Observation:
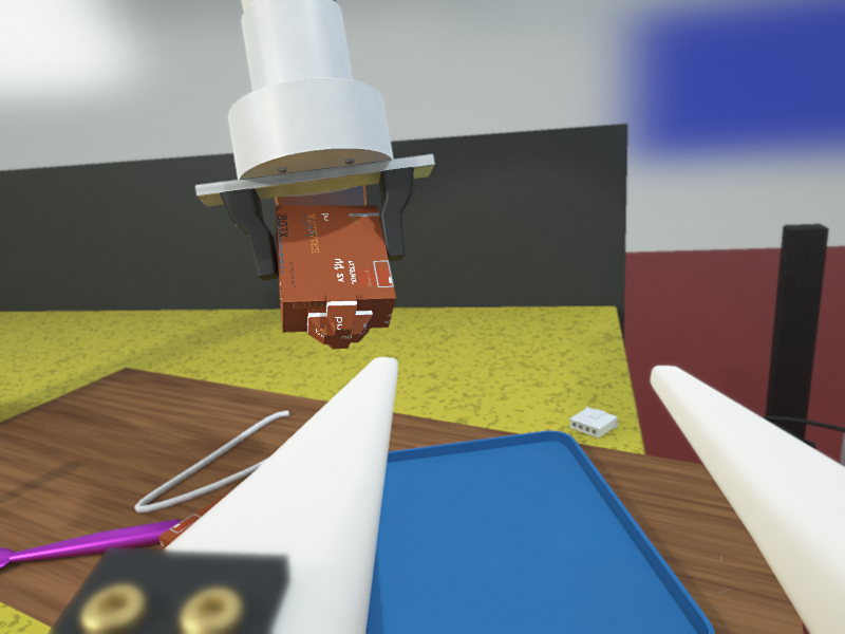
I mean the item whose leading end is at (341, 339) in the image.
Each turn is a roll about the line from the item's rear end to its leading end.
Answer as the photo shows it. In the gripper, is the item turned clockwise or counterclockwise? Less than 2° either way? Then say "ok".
clockwise

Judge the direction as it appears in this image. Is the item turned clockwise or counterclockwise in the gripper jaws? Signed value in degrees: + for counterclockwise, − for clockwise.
-10

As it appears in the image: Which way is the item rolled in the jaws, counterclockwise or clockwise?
clockwise
